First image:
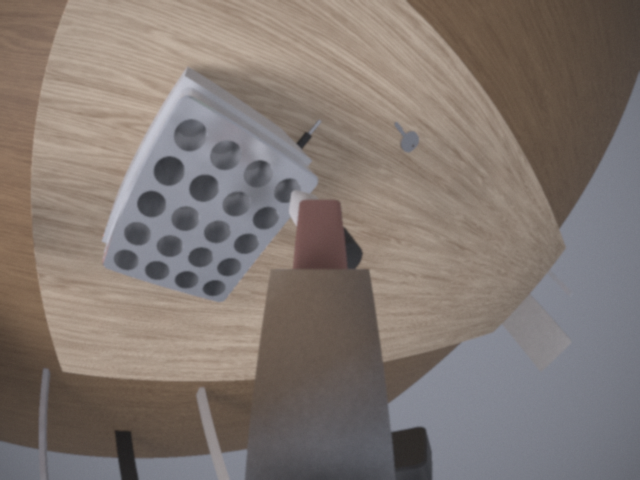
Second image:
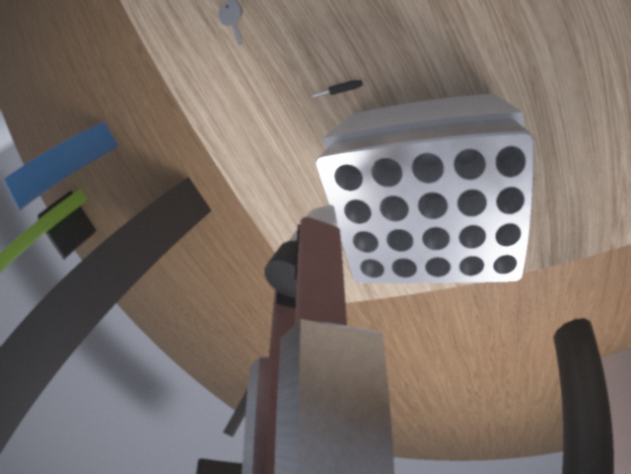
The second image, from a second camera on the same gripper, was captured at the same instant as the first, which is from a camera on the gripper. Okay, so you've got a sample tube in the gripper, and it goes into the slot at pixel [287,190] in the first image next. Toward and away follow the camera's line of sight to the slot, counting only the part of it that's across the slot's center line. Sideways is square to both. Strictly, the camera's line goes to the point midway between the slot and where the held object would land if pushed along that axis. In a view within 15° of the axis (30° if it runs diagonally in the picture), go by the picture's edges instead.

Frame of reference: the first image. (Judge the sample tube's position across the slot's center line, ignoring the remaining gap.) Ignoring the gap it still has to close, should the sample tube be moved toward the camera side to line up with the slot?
No

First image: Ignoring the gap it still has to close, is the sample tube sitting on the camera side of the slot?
Yes

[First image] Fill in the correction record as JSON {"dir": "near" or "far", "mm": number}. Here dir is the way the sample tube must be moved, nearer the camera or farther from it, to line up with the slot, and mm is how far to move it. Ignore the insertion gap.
{"dir": "far", "mm": 9.6}
